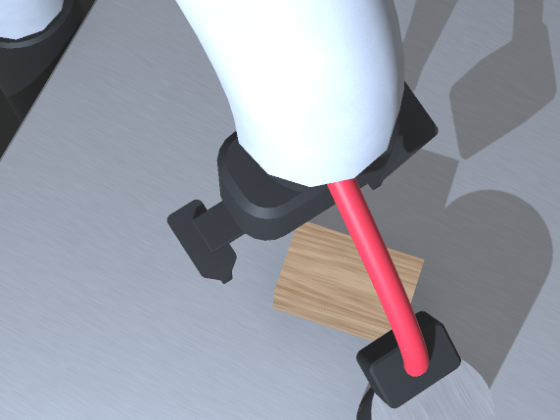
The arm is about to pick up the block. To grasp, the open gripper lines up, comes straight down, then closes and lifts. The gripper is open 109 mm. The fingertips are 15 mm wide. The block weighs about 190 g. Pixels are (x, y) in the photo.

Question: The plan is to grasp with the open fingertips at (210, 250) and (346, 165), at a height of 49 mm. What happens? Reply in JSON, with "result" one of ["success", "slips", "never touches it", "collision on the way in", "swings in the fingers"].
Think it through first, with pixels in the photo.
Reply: Way in: clear.
Between the pads: nothing. They close 10 mm to the side of it.
Answer: {"result": "never touches it"}
